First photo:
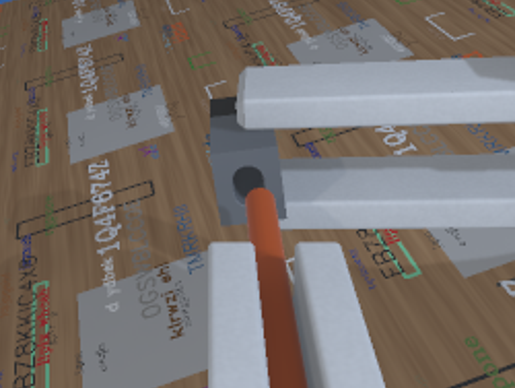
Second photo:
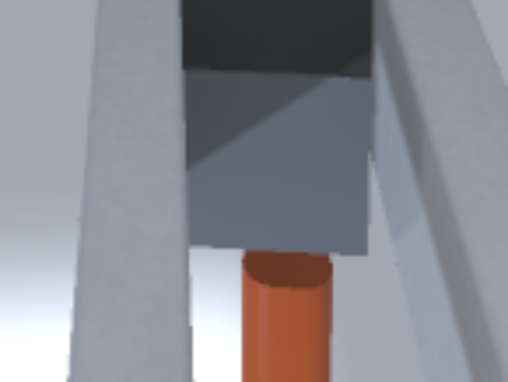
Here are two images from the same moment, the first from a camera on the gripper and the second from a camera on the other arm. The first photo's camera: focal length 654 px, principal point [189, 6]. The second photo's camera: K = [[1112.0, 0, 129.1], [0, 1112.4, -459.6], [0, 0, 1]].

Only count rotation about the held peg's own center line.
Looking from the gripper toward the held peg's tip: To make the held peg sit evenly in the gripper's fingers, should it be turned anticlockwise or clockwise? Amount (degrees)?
8 deg clockwise
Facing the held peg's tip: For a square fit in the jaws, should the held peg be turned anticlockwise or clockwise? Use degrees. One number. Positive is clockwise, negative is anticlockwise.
-8
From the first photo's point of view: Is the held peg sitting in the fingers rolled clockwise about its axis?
No
